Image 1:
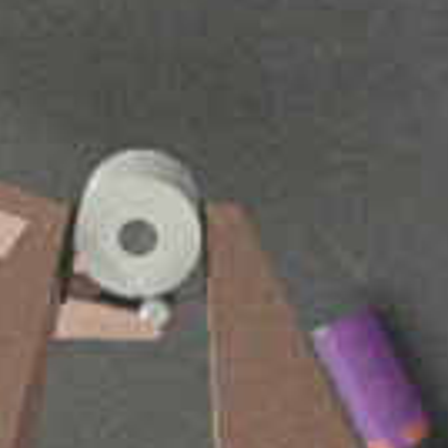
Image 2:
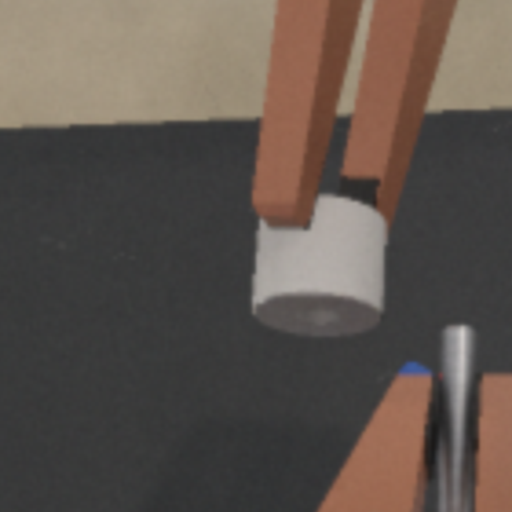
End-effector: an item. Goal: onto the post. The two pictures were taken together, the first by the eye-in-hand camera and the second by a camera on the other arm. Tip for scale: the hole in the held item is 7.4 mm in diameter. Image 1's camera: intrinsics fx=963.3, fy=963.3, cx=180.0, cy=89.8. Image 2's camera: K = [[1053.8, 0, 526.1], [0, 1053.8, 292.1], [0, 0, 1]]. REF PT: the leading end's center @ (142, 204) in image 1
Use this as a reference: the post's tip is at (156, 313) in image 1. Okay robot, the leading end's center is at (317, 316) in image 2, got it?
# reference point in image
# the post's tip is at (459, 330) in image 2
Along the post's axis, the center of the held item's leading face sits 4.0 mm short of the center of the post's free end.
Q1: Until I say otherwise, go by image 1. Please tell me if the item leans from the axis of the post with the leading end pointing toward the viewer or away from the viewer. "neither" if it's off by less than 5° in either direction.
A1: neither
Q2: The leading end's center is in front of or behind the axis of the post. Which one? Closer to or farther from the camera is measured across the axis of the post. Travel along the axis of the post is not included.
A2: In front
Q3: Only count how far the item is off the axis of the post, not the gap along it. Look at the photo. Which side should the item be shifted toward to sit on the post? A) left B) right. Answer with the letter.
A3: B
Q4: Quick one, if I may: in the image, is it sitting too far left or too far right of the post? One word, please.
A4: left
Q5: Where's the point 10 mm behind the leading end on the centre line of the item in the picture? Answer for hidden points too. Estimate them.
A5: (139, 221)
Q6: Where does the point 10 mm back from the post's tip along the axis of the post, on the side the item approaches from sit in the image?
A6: (155, 336)
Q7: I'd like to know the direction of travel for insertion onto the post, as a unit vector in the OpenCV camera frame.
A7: [0.00, -0.22, 0.98]
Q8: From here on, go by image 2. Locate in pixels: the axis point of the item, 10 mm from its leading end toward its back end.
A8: (320, 264)
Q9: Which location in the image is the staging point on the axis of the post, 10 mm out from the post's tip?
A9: (459, 277)
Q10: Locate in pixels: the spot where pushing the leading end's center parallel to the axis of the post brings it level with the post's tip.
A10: (316, 337)
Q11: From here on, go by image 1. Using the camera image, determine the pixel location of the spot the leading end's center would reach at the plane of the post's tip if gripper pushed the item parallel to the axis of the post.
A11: (142, 197)
